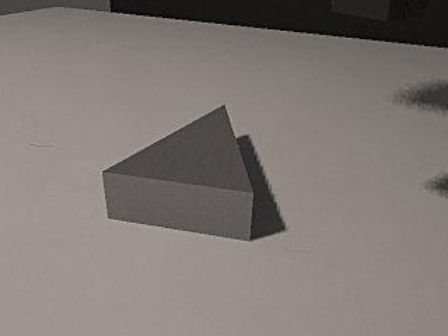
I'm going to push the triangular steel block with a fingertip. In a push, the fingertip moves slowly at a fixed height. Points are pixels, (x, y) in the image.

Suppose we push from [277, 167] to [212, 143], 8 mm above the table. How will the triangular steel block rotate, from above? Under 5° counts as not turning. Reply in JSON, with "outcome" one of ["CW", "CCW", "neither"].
{"outcome": "CCW"}
